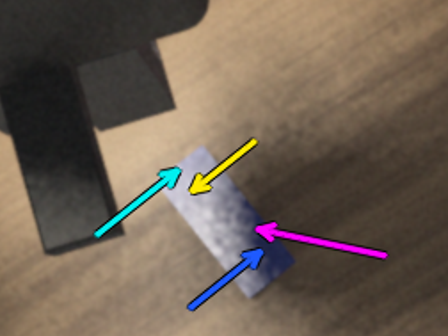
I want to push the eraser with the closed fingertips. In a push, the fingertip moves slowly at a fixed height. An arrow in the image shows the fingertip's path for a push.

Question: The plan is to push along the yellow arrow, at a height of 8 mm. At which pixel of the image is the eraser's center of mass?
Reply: (226, 222)

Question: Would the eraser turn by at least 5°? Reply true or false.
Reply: true
